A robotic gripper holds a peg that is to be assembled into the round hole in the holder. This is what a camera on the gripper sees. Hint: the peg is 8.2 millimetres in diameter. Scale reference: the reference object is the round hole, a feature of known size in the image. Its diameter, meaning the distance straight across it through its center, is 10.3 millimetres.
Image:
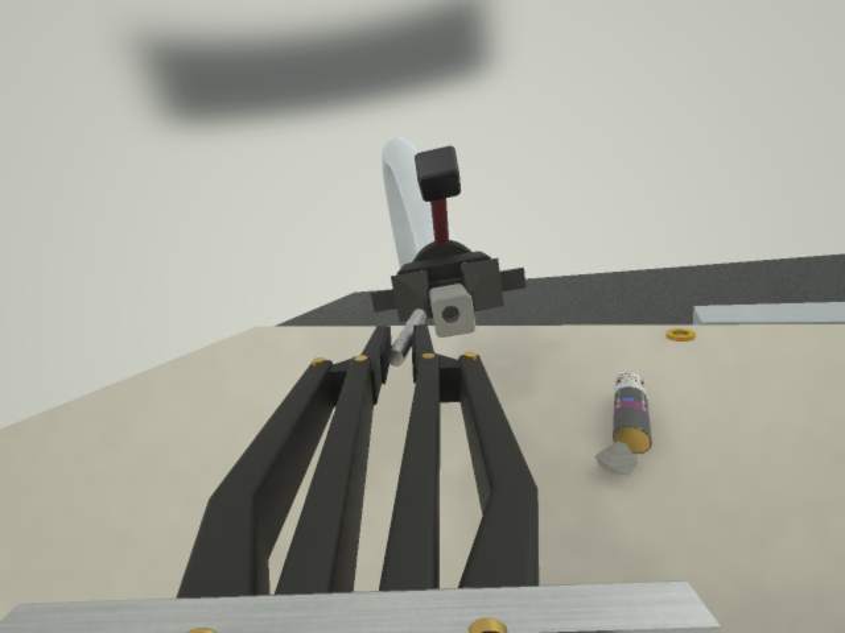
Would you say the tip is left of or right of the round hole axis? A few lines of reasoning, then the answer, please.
Tip at x=419, y=315, round hole at x=450, y=314
Gap along the axis ≈ 1.8 mm
Pushed straight in, it lands at x=419, y=315
Its miss has a component of 31.4 px left
Scale that way ≈ 1.7 px/mm
Offset = 31.4 / 1.7 = 18.5 mm
Answer: left
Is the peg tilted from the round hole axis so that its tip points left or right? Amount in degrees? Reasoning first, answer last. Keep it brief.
Tip at x=419, y=315
50 mm back along its center line: x=395, y=357
If it were straight, that would be at x=419, y=344
The difference has a component of 23.9 px left
At about 2.27 px/mm, that's 23.9 / 2.27 = 10.5 mm
Its tail end leans asin(10.5 / 50) = 12° that way, so its tip points right
Answer: right, 12°
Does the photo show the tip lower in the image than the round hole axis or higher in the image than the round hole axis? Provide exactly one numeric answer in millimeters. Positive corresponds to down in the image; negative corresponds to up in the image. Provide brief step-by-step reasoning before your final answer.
Tip at x=419, y=315, round hole at x=450, y=314
Gap along the axis ≈ 1.8 mm
Pushed straight in, it lands at x=419, y=315
Its miss has a component of 0.1 px down in the image
Scale that way ≈ 1.65 px/mm
Offset = 0.1 / 1.65 = 0.1 mm
Answer: 0.1
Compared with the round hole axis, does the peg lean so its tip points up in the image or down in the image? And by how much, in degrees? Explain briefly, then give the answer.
Tip at x=419, y=315
50 mm back along its center line: x=395, y=357
If it were straight, that would be at x=419, y=344
The difference has a component of 14.1 px down in the image
At about 2.13 px/mm, that's 14.1 / 2.13 = 6.6 mm
Its tail end leans asin(6.6 / 50) = 8° that way, so its tip points up in the image
Answer: up, 8°
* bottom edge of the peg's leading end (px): x=419, y=322
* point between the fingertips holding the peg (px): x=402, y=338
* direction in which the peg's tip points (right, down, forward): [0.20, -0.37, 0.91]
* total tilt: 14°
